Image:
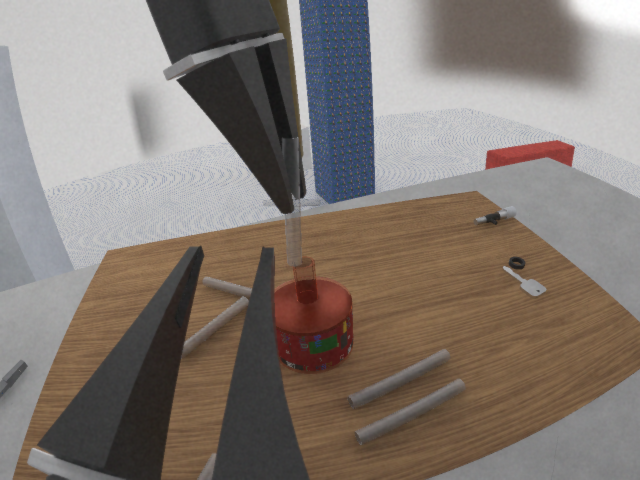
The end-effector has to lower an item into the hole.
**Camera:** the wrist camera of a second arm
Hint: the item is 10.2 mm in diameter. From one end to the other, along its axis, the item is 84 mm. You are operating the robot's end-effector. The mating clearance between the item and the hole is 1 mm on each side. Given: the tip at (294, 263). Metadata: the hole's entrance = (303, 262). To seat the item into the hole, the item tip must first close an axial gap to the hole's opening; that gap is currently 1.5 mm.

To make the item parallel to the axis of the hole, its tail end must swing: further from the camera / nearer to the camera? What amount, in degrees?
nearer, 8°

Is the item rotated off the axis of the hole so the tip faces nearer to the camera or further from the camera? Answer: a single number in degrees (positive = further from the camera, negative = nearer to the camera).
-8

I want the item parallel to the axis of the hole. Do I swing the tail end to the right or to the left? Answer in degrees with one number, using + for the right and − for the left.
-4

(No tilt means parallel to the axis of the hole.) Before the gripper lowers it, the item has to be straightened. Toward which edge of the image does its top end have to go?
Left

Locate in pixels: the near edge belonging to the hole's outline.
(304, 267)

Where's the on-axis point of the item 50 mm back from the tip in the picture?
(291, 190)

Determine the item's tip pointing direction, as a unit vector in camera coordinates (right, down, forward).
[0.01, 0.93, 0.37]

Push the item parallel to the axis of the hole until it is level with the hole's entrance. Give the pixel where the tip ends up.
(295, 264)

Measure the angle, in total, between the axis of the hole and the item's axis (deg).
9°
